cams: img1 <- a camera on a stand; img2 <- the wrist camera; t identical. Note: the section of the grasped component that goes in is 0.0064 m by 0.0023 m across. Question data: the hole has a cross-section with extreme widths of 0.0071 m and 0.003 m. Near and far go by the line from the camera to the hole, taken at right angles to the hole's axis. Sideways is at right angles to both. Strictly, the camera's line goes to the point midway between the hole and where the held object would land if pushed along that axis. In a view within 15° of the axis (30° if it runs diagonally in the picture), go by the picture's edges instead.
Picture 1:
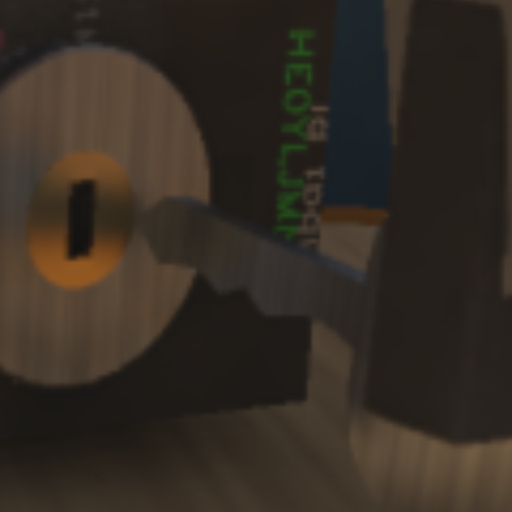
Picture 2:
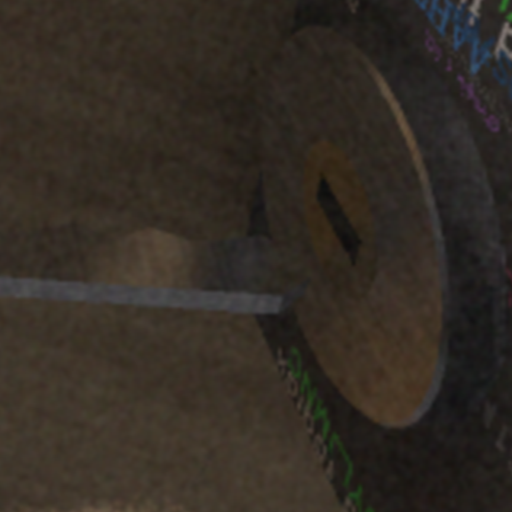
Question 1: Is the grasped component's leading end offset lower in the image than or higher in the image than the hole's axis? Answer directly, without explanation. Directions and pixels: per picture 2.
Lower
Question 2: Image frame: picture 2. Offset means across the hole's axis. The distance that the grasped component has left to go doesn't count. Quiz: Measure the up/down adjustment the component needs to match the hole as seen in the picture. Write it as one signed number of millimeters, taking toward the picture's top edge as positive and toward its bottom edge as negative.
+4 mm
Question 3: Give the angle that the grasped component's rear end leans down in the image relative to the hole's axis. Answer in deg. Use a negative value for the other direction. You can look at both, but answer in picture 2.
-8
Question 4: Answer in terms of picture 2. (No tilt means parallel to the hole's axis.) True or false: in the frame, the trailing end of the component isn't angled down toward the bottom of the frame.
True
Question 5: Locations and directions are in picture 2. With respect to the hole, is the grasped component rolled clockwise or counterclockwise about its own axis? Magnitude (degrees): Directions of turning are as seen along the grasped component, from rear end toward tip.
0°
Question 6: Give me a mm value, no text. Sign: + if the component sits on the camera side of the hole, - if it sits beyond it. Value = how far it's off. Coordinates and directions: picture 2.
-6
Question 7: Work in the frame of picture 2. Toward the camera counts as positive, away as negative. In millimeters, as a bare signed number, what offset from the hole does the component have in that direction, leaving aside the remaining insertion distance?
-6
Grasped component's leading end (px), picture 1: (153, 221)
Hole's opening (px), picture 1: (80, 219)
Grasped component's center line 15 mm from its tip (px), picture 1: (251, 266)
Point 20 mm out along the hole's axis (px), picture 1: (231, 254)
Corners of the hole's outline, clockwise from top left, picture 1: (69, 180), (96, 179), (91, 257), (65, 259)
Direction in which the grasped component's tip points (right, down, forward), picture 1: [-0.42, -0.33, 0.84]
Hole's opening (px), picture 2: (338, 219)
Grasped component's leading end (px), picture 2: (304, 275)
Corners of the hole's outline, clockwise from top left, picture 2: (322, 172), (361, 241), (354, 267), (316, 198)
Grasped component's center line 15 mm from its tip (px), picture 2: (127, 263)
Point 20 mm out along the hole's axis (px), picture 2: (95, 240)
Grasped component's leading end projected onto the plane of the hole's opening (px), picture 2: (319, 274)
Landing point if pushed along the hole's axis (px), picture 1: (144, 219)
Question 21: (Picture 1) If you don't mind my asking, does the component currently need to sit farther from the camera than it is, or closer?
closer
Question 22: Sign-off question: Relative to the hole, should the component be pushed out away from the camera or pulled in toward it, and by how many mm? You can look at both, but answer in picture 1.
In toward the camera, 7 mm
